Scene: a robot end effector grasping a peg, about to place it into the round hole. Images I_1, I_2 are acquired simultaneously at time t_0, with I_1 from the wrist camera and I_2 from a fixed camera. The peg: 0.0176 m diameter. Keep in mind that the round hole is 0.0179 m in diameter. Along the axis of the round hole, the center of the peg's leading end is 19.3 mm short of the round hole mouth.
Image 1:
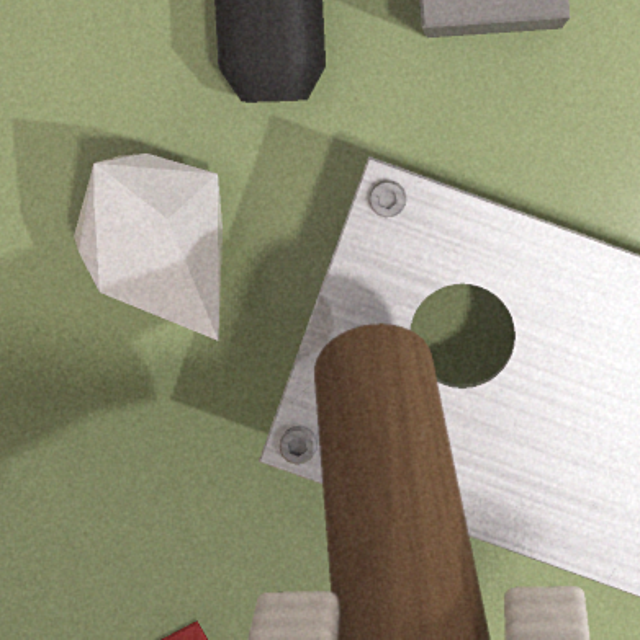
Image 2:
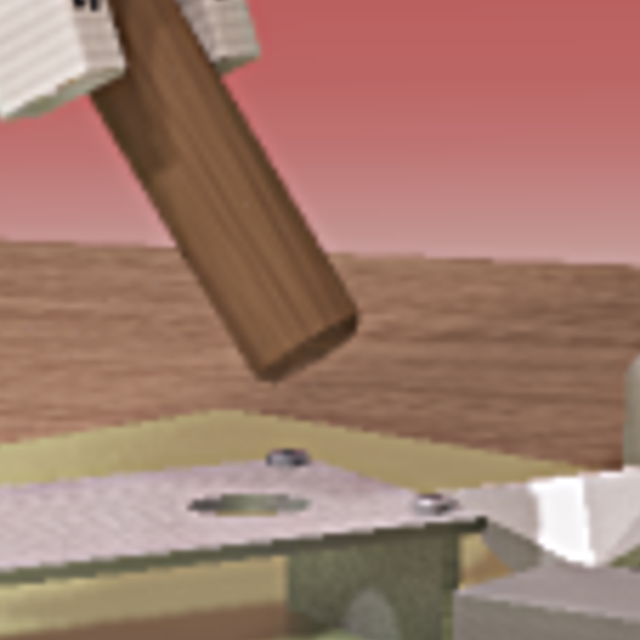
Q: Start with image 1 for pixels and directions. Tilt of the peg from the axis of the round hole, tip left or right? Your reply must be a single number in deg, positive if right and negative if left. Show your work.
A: Tip at [372, 358]
30 mm back along its center line: [395, 521]
If it were straight, that would be at [347, 410]
The difference has a component of 42.8 px right
At about 8.0 px/mm, that's 42.8 / 8.0 = 5.4 mm
Its rear end leans asin(5.4 / 30) = 10° that way, so its tip points left
Answer: -10
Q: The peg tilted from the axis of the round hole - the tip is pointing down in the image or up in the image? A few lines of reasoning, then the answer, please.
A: Tip at [372, 358]
30 mm back along its center line: [395, 521]
If it were straight, that would be at [347, 410]
The difference has a component of 123.3 px down in the image
At about 7.84 px/mm, that's 123.3 / 7.84 = 15.7 mm
Its rear end leans asin(15.7 / 30) = 32° that way, so its tip points up in the image
Answer: up
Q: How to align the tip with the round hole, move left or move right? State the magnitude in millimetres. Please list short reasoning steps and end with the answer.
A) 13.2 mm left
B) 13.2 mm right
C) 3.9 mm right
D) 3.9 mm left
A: Tip at [372, 358], round hole at [462, 336]
Gap along the axis ≈ 19.3 mm
Pushed straight in, it lands at [383, 334]
Its miss has a component of 78.5 px left
Scale that way ≈ 5.94 px/mm
Offset = 78.5 / 5.94 = 13.2 mm
Answer: B
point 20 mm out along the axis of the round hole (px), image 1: [460, 361]
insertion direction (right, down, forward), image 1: [-0.01, -0.06, 1.00]
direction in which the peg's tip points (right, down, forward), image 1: [-0.18, -0.57, 0.80]
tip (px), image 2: [314, 358]
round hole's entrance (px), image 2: [250, 504]
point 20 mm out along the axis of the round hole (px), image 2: [249, 364]
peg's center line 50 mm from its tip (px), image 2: [136, 55]
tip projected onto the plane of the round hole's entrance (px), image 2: [315, 492]
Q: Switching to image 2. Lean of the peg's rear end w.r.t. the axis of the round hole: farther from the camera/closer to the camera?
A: farther
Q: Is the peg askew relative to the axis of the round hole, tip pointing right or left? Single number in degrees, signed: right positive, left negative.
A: 30
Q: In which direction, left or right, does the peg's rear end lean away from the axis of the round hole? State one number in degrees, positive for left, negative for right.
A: 30
